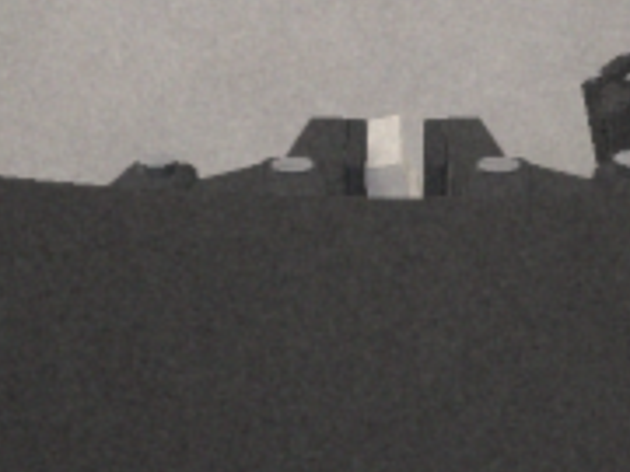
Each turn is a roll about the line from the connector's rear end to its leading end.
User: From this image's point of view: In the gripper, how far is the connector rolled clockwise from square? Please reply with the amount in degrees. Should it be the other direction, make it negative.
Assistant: -11.8
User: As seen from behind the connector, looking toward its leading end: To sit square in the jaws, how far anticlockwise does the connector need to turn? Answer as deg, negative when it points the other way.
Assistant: -11.8
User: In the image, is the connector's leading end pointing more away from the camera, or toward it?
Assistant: away
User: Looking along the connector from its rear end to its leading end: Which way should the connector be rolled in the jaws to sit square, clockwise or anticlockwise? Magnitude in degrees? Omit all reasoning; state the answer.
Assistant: clockwise, 11.8°
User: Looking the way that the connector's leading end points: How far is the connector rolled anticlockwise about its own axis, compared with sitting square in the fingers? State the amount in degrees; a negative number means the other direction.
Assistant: +11.8
